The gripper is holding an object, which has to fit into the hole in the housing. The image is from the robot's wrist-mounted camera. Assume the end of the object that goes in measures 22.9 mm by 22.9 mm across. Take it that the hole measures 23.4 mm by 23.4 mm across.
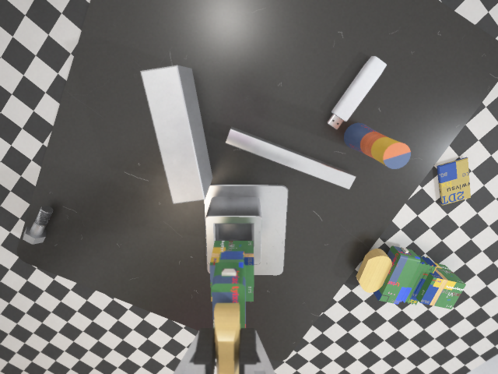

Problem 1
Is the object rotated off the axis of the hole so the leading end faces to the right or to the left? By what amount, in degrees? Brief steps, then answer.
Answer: Leading end at [234, 256]
50 mm back along its center line: [229, 319]
If it were straight, that would be at [229, 319]
The difference has a component of 0.3 px to the left
At about 2.23 px/mm, that's 0.3 / 2.23 = 0.1 mm
Its rear end leans asin(0.1 / 50) = 0° that way
So: 0°
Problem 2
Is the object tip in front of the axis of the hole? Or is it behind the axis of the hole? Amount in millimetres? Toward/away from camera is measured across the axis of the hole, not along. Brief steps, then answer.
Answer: Leading end at [234, 256], hole at [233, 241]
Gap along the axis ≈ 8.3 mm
Pushed straight in, it lands at [234, 248]
Its miss has a component of 7.5 px away from the viewer
Scale that way ≈ 1.38 px/mm
Offset = 7.5 / 1.38 = 5.4 mm
So: behind, 5.4 mm
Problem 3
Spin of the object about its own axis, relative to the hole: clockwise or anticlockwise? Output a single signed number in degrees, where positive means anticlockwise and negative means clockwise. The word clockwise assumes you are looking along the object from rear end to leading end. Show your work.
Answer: Across its leading end, its midline runs from [216, 256] to [252, 256]
Matched to the hole, that would run from [216, 256] to [252, 256]
So it's rolled about 0°
So: 0
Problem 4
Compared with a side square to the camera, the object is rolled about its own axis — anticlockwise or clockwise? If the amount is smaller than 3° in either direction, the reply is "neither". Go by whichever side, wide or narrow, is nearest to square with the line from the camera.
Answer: anticlockwise
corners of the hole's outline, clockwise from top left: [214, 224], [252, 224], [252, 257], [215, 257]
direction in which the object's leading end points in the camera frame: [0.00, -0.33, 0.94]
